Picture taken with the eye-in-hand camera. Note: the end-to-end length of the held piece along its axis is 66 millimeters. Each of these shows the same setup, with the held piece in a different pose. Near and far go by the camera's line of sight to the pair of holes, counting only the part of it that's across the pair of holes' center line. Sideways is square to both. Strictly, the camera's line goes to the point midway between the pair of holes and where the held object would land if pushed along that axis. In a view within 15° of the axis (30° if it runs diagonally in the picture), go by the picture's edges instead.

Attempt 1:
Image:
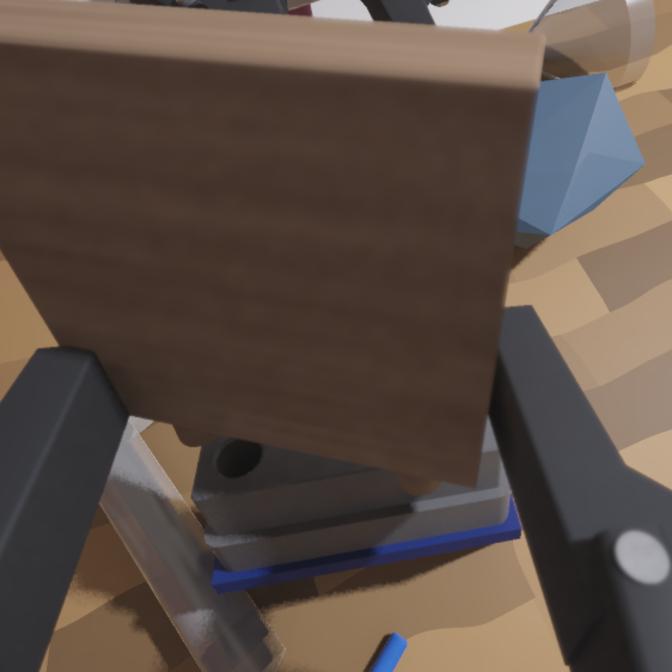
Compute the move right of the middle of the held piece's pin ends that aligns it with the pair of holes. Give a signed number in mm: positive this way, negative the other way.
7.6
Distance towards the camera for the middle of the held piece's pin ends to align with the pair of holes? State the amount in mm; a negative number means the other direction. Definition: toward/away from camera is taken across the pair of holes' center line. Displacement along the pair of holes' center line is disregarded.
-2.2
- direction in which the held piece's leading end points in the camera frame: [-0.02, 0.77, 0.64]
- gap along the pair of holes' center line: 3.0 mm

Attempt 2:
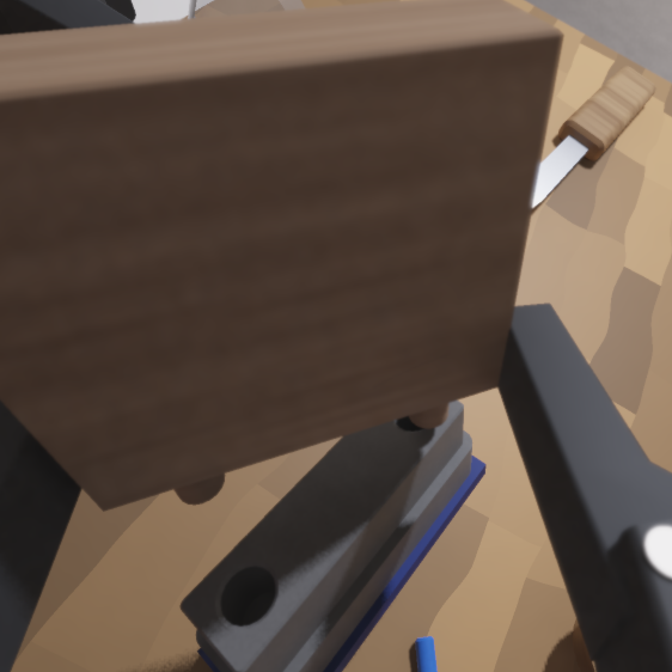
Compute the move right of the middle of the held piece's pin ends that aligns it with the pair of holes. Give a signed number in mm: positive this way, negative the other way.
0.7
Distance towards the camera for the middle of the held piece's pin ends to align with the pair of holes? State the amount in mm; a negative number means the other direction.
7.1
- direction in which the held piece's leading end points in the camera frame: [-0.01, 0.73, 0.68]
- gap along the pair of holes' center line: 4.0 mm

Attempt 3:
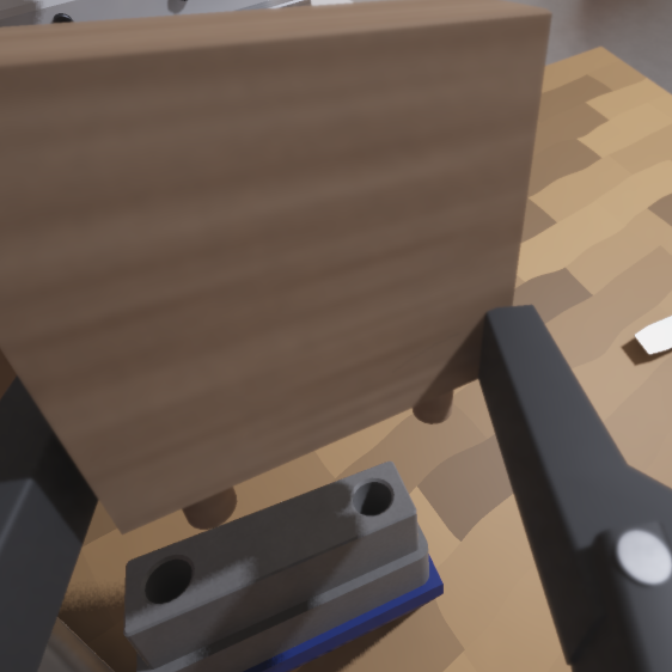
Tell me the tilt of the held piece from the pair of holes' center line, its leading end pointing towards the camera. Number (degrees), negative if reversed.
-3
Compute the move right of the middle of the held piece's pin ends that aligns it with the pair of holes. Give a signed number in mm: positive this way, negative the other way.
-12.9
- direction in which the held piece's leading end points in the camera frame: [0.00, 0.80, 0.59]
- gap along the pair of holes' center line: 23.1 mm

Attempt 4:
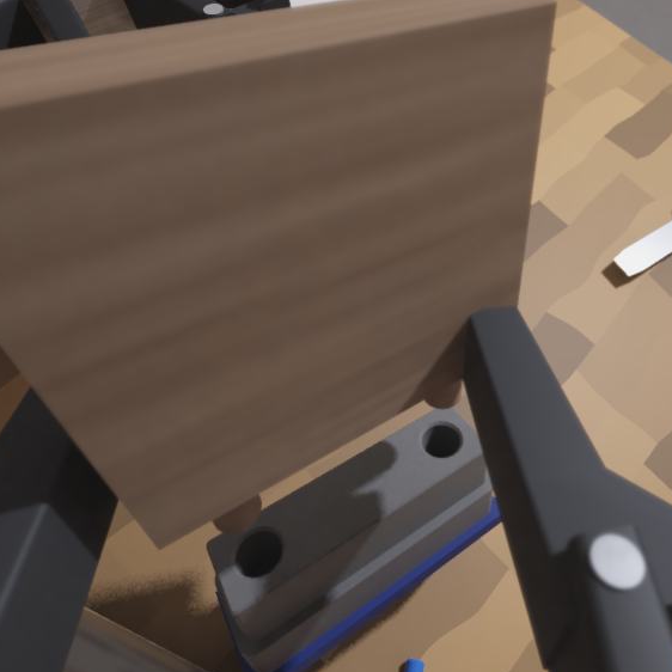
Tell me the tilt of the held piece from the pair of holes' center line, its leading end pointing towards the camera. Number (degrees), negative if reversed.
0
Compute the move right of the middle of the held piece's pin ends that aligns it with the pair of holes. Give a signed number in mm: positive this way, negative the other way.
-0.1
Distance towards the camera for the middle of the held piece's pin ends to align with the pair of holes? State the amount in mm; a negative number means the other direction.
-0.2
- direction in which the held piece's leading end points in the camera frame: [0.02, 0.77, 0.64]
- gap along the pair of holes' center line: 14.3 mm

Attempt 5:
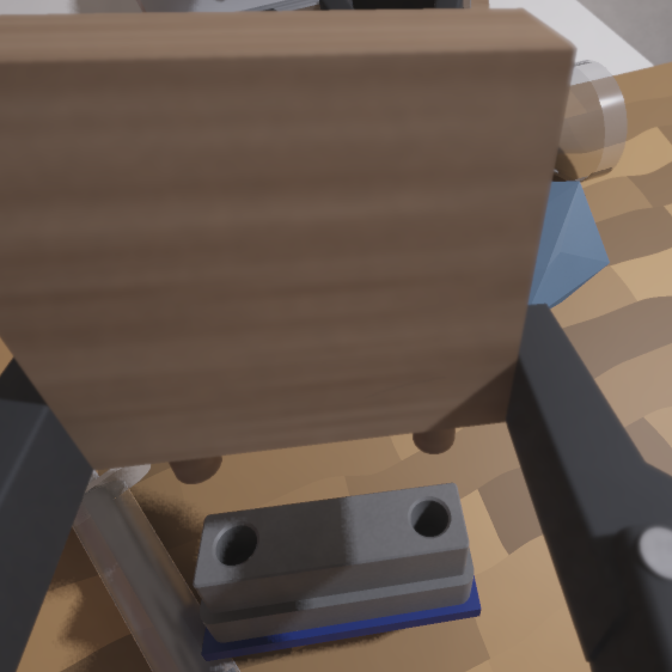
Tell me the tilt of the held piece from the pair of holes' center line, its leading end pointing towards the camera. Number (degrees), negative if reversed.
0
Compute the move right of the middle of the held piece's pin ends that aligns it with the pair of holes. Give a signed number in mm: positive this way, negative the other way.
0.0
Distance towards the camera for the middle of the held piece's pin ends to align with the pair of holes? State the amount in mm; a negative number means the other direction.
0.0
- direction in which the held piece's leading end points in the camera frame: [-0.02, 0.77, 0.64]
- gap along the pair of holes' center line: 28.2 mm

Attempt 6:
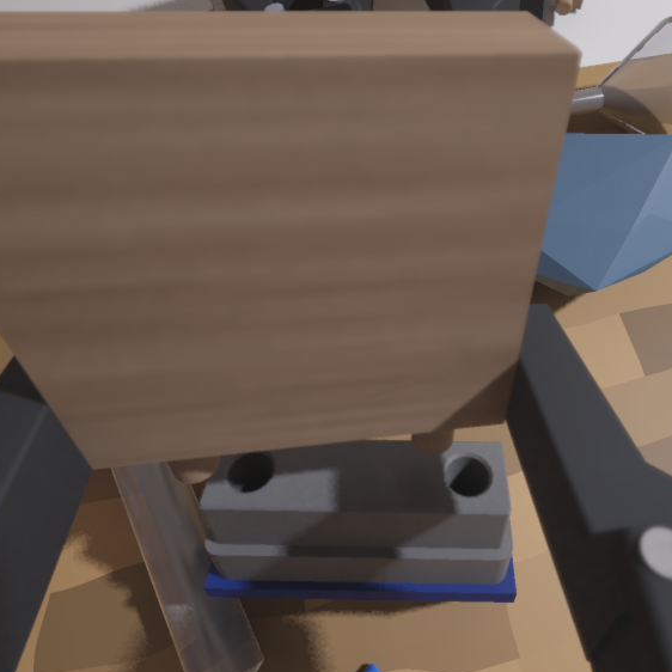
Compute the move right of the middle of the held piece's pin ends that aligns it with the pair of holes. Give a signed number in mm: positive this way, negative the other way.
6.4
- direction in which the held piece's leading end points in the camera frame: [-0.03, 0.77, 0.64]
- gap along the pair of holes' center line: 7.3 mm

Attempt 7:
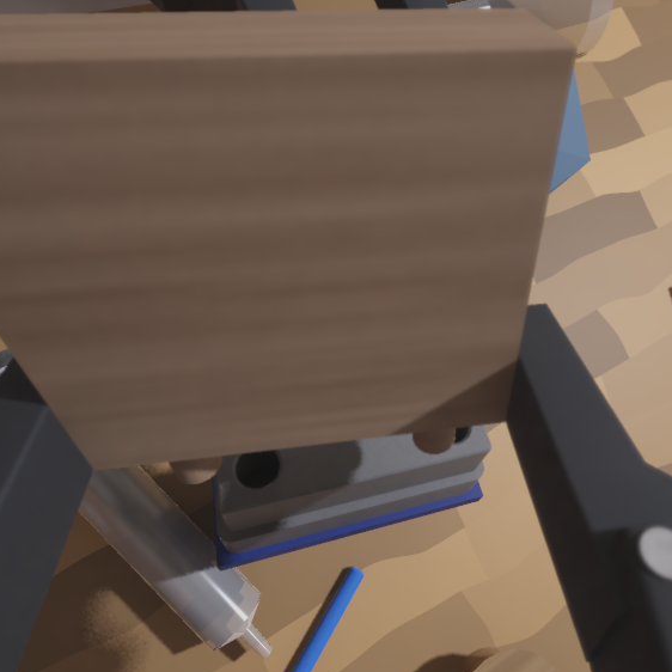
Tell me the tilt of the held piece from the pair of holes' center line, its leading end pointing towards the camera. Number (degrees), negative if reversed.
13
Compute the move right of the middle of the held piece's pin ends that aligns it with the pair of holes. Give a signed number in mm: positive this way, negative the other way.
7.1
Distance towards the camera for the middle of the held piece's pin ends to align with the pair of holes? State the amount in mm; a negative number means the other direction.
-7.2
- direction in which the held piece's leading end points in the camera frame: [-0.02, 0.77, 0.64]
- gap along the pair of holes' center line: 12.9 mm
